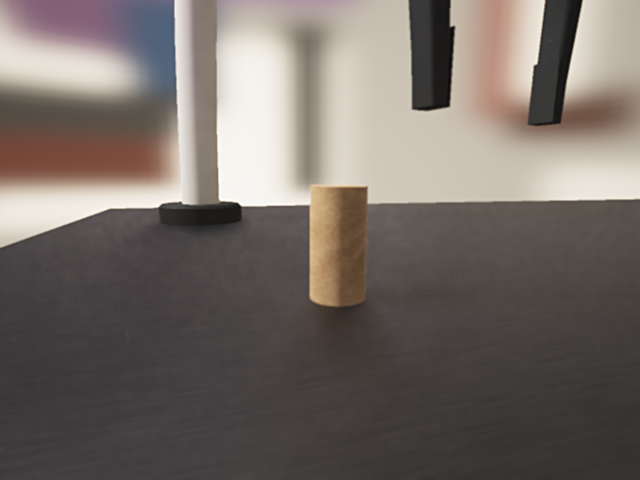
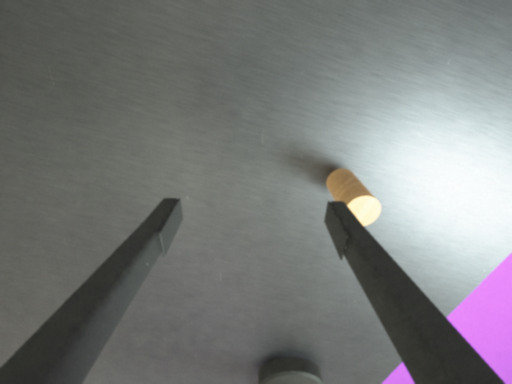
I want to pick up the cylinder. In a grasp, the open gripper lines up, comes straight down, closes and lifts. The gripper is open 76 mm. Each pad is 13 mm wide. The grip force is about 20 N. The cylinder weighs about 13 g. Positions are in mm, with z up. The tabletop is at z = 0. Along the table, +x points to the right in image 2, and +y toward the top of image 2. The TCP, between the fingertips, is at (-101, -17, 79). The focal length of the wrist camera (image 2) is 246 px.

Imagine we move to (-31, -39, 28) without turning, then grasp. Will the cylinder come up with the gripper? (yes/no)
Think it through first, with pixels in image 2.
Open fingertips: (297, 197) and (398, 199)
Their height above the table: 28 mm
Way in: clear.
The fingers overlap it by 21 mm from their tips.
Width at the pads: 23 mm
Once gripped, the pads press on it head-on.
Weight: about 13 g
Center of mass: (350, 194), 2 mm horizontally from the middle of where it's gripped
The pads can hold that.
Answer: yes

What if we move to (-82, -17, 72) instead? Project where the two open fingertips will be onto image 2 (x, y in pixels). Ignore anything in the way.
(220, 202) and (357, 204)

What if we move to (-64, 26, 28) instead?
(253, 108) and (372, 110)

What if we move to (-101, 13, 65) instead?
(181, 146) and (326, 149)

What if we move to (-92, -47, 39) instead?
(214, 215) and (319, 217)
